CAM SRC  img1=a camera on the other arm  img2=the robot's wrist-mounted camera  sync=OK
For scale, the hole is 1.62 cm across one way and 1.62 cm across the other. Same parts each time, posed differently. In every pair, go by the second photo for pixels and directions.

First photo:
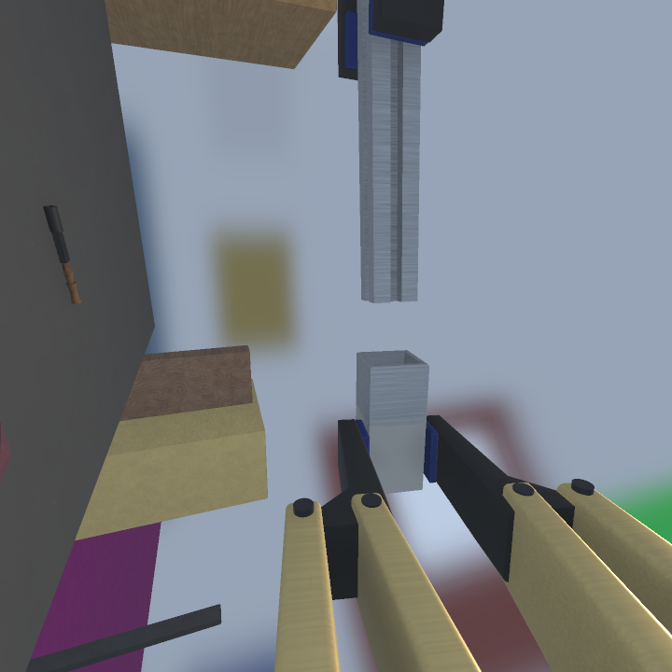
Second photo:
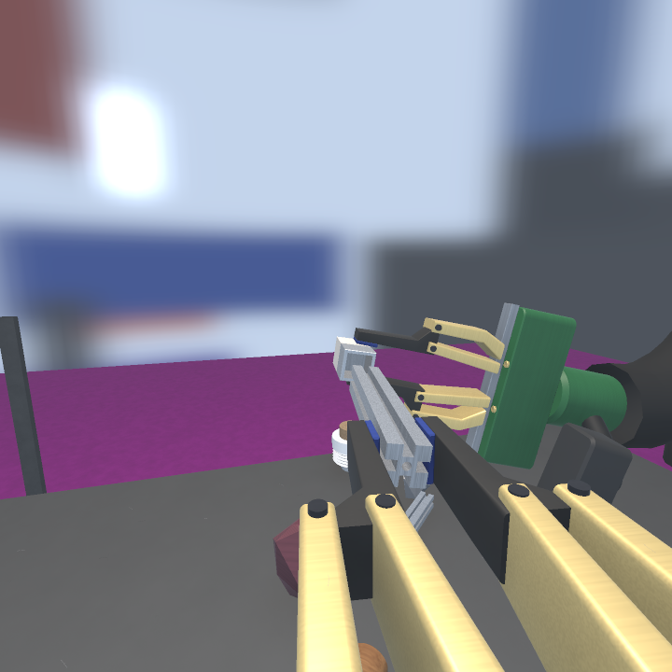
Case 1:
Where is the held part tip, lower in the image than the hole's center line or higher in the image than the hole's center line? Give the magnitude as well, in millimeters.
1.6 mm lower
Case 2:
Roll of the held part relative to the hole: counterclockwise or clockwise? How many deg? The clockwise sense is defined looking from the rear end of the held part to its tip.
2° counterclockwise
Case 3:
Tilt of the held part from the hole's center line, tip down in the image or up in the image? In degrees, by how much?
1° up
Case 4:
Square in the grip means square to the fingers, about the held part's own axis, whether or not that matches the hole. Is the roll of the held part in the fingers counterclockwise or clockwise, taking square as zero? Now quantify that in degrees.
7° clockwise

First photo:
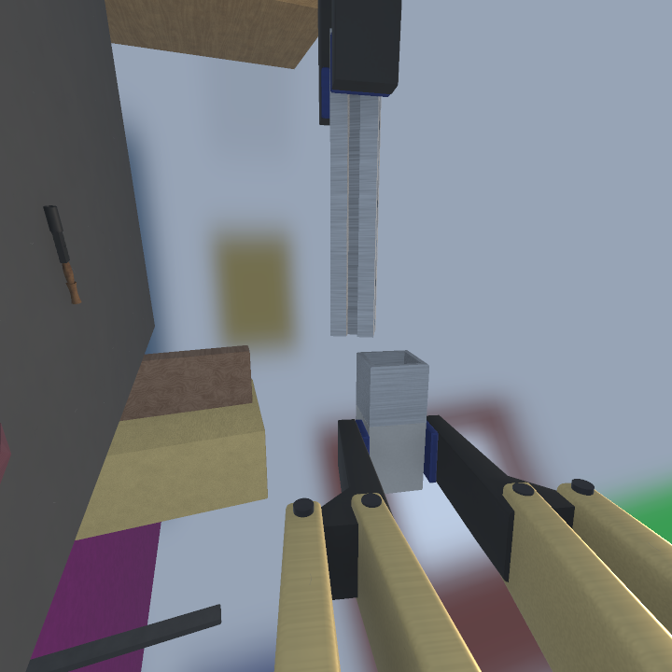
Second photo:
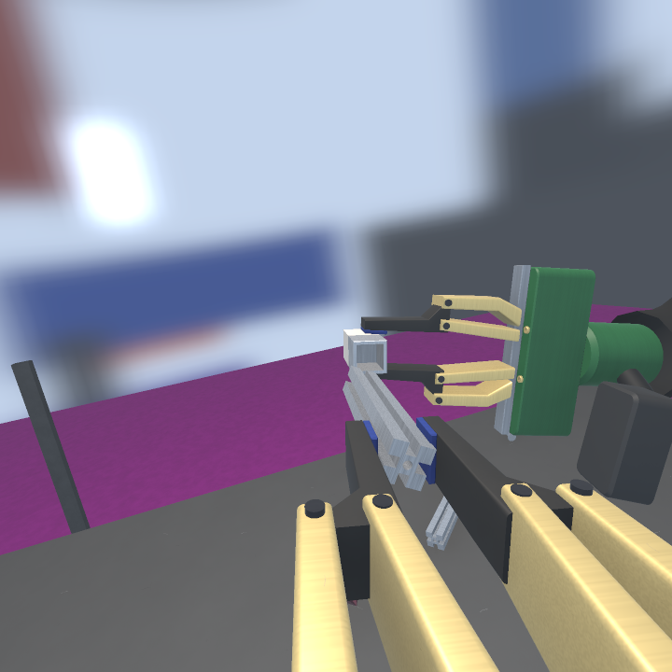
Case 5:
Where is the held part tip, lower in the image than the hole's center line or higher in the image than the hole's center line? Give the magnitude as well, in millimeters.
11.9 mm lower
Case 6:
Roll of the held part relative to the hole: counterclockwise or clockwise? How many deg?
19° clockwise
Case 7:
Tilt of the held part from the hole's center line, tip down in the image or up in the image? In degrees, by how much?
0°
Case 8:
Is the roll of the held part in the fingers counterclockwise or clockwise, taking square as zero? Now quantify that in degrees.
19° clockwise

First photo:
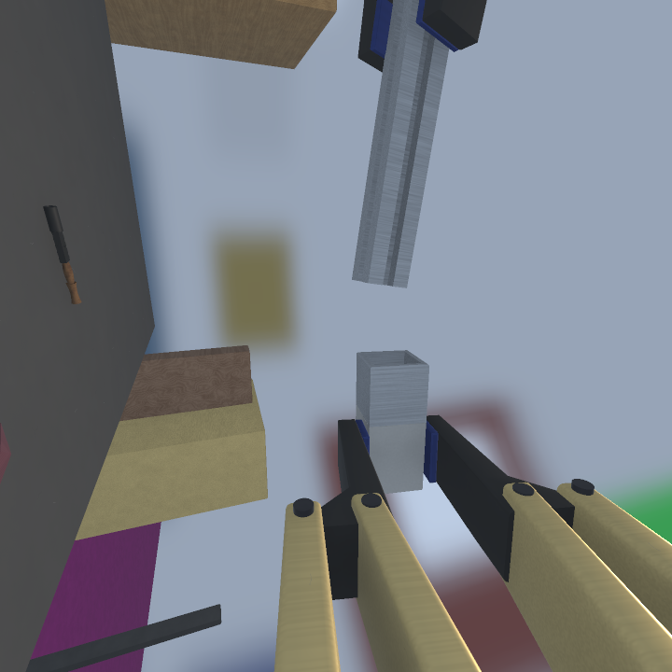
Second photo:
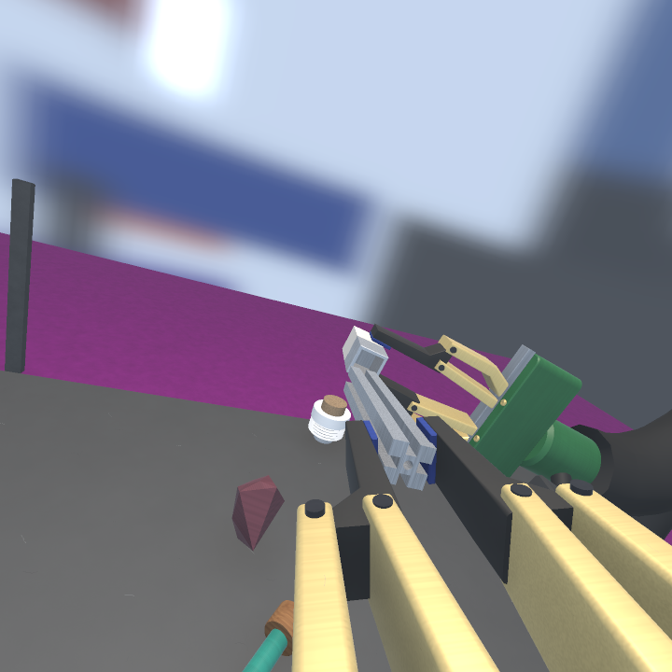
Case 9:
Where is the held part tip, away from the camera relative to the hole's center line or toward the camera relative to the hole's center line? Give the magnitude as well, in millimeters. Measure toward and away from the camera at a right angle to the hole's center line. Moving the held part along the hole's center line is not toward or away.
2.6 mm toward
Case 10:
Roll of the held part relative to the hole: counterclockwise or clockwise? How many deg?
9° counterclockwise
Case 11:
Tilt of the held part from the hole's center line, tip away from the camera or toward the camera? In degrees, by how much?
6° away
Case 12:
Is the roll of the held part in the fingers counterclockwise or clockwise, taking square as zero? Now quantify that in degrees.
17° clockwise
